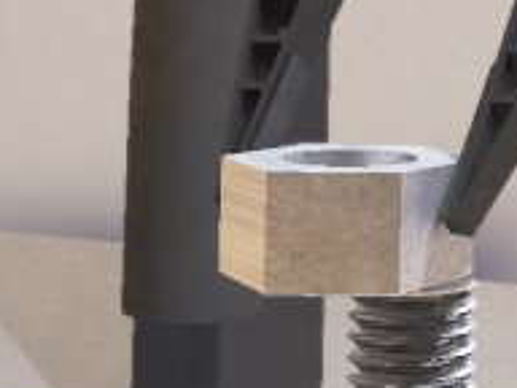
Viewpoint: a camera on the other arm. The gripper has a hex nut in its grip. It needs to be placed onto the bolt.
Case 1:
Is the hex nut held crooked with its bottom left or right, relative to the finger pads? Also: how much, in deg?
0.0 deg

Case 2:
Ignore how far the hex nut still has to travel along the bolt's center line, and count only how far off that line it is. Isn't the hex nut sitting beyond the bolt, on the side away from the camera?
No

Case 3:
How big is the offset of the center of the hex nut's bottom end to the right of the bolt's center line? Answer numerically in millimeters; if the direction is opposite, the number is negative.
-12.1

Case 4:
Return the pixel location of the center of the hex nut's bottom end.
(345, 273)

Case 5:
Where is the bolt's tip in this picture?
(413, 276)

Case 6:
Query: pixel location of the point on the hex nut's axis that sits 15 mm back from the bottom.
(347, 188)

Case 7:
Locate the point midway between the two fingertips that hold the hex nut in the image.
(340, 217)

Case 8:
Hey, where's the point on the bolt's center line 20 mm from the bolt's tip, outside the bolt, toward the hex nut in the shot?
(415, 167)

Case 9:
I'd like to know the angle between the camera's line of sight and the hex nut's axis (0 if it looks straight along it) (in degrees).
79.1 deg

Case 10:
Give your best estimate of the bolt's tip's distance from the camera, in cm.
32.1 cm

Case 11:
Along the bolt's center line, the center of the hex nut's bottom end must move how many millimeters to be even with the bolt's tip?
2.9 mm

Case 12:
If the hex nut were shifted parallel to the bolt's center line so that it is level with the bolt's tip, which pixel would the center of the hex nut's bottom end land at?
(345, 290)
